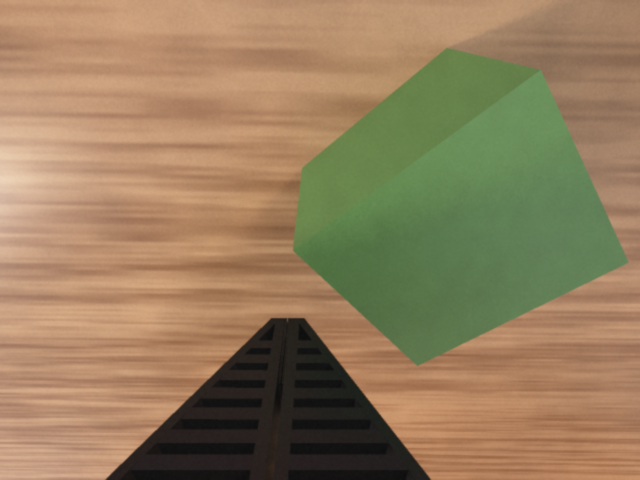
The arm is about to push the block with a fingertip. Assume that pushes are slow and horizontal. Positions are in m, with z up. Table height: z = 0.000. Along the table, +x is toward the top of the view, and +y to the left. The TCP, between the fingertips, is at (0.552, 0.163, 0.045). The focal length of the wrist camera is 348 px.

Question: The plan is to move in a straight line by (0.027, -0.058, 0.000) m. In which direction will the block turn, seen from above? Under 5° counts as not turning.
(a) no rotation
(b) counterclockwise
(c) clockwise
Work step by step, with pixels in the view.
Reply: The push goes from (288, 333) to (474, 271).
In the view, it goes mostly right.
The center of mass is at (432, 205). Projected to the push's height, it's at (448, 232).
The push's line passes below the center of mass.
Pushing right, below the center of mass, turns it counterclockwise.
Answer: b

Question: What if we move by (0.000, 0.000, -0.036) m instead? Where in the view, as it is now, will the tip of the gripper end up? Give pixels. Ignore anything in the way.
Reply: (294, 270)

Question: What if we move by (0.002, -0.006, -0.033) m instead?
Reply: (308, 271)

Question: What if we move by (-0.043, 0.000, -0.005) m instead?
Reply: (294, 395)

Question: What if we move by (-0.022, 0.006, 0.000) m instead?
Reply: (276, 374)

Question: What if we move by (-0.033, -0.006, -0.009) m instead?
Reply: (307, 372)
